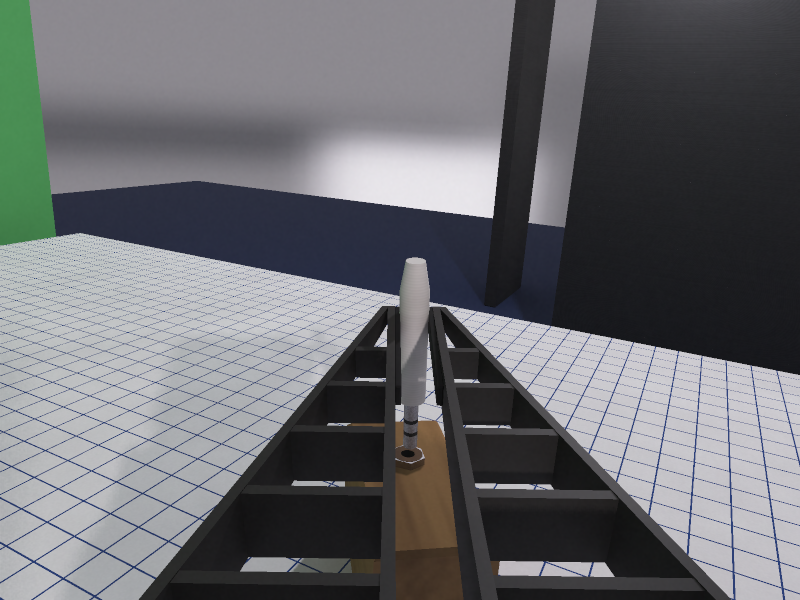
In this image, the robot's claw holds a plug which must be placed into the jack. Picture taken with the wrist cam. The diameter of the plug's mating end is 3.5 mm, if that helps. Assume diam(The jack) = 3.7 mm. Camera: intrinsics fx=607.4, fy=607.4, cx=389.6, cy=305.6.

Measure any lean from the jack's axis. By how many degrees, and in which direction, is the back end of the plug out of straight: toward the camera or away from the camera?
6°, toward the camera
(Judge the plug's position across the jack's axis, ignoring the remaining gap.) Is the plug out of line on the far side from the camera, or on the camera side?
On the camera side, 8 mm.
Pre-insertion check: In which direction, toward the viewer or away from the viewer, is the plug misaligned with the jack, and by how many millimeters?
Toward the viewer, 8 mm
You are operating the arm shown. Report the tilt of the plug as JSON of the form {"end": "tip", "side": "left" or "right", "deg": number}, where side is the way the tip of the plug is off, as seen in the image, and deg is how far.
{"end": "tip", "side": "right", "deg": 2}
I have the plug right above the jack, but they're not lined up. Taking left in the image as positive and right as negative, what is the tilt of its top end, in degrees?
2°
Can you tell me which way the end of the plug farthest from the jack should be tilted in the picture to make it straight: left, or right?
Right
